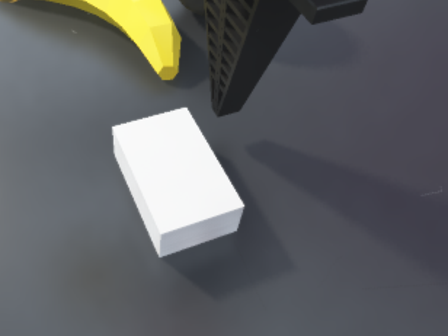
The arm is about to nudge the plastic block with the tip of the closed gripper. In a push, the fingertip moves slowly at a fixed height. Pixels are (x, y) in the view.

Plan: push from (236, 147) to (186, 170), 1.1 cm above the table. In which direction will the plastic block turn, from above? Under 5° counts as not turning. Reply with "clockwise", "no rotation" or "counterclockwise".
no rotation
